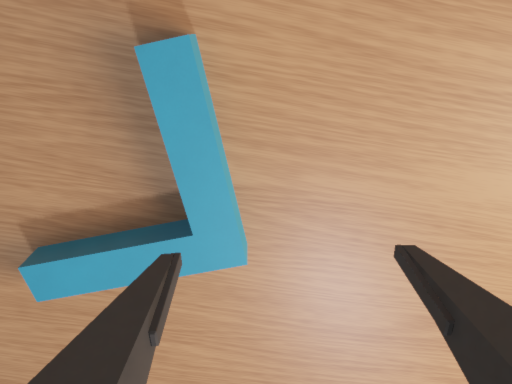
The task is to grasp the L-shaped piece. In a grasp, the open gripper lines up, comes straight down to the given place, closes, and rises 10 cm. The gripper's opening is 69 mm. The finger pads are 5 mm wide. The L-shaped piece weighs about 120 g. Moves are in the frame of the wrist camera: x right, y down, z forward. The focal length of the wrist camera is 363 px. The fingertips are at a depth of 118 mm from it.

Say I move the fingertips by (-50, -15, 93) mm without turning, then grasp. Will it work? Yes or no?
Yes
